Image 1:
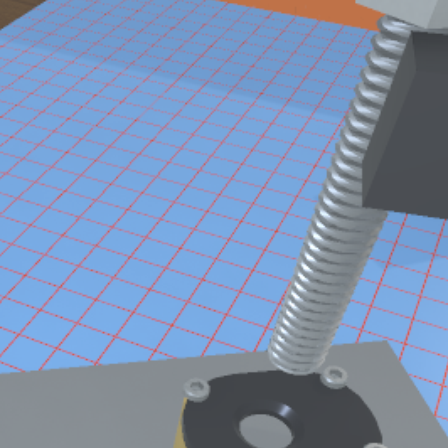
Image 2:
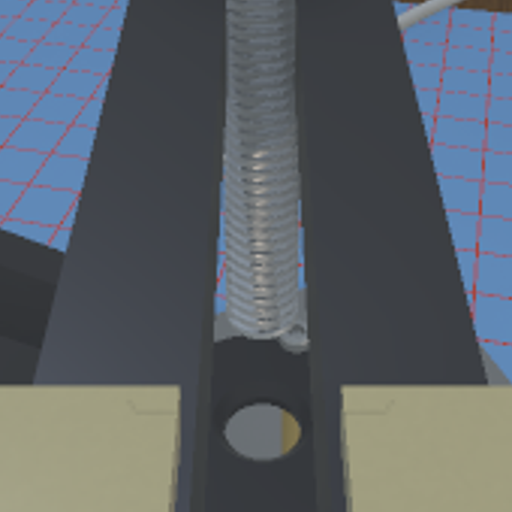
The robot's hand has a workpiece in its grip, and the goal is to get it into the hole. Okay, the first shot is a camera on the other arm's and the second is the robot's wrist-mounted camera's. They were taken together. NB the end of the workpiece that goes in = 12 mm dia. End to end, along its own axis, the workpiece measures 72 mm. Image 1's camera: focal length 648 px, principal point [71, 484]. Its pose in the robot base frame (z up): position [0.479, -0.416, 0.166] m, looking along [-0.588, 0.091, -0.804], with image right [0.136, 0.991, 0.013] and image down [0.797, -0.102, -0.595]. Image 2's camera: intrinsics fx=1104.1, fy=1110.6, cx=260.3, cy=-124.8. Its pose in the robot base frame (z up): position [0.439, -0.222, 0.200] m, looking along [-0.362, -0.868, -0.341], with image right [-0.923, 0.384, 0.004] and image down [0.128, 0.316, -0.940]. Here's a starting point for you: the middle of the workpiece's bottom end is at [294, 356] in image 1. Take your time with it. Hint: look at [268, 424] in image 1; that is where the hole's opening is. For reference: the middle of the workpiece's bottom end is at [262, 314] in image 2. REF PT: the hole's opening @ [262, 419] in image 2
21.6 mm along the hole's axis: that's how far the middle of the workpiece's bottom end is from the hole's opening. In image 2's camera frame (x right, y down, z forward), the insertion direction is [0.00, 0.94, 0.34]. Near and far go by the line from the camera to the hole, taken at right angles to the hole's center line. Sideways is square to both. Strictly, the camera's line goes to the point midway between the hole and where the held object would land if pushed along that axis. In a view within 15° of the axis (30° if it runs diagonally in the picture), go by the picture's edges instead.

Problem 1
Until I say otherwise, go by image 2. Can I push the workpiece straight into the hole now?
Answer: Yes. It's lined up and straight, so guide it straight in.
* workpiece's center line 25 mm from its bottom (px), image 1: [334, 252]
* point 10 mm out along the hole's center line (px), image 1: [279, 395]
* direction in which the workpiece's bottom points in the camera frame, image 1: [-0.01, 0.59, 0.81]
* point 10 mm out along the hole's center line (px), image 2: [262, 372]
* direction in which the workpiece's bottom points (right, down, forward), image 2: [0.00, 0.94, 0.34]
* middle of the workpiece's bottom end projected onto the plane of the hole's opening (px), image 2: [261, 419]
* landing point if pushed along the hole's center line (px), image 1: [267, 425]
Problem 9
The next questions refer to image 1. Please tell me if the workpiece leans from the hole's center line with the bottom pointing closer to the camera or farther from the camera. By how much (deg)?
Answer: 0°
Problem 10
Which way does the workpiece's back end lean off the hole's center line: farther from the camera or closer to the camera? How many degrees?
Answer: 0°
